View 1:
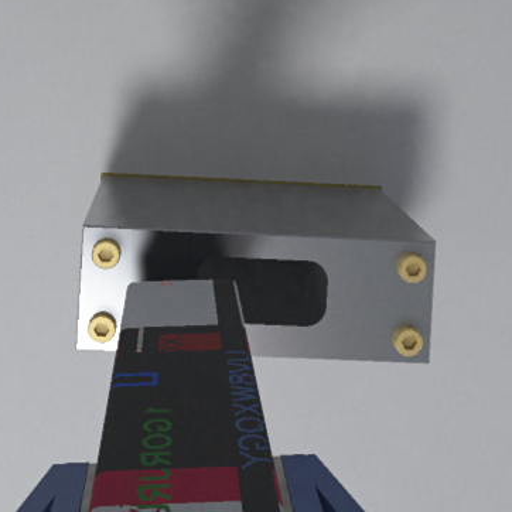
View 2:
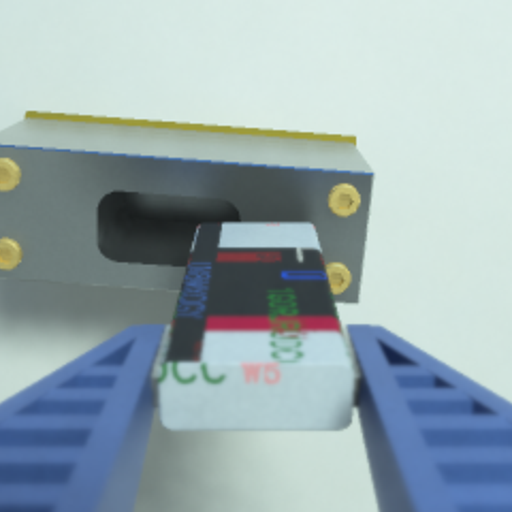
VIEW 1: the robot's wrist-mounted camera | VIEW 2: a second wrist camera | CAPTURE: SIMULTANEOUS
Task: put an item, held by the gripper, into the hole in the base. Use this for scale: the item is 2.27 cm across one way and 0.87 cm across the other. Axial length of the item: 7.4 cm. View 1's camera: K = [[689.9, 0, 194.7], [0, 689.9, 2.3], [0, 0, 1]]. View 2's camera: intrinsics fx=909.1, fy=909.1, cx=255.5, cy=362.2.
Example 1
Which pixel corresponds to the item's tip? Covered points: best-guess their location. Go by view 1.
(181, 301)
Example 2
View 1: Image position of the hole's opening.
(262, 291)
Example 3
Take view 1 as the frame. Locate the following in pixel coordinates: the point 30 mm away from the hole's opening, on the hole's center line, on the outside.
(283, 364)
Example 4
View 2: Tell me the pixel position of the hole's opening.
(168, 230)
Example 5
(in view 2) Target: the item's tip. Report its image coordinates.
(256, 244)
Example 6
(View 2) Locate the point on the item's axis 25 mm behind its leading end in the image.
(256, 280)
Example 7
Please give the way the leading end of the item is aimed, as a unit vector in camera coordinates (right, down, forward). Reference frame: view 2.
[0.00, -0.36, 0.93]
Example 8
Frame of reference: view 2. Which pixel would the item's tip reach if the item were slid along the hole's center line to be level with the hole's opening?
(256, 237)
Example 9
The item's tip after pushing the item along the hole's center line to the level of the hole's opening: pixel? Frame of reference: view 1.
(181, 288)
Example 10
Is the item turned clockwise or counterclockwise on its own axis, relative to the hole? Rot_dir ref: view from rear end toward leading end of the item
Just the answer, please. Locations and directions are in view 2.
counterclockwise
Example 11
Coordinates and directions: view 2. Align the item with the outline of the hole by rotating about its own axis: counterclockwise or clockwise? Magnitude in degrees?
4° clockwise
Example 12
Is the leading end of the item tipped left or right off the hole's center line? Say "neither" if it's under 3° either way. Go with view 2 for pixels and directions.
neither
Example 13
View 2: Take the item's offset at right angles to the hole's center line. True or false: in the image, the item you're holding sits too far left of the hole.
False
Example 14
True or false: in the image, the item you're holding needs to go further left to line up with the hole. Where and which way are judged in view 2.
True
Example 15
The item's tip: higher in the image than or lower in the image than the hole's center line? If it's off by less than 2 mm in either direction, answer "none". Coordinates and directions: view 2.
none
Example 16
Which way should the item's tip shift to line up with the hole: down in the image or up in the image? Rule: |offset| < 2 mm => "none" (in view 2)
none
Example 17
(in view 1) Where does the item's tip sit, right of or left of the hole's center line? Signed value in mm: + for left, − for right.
17.0
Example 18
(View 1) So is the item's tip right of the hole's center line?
no
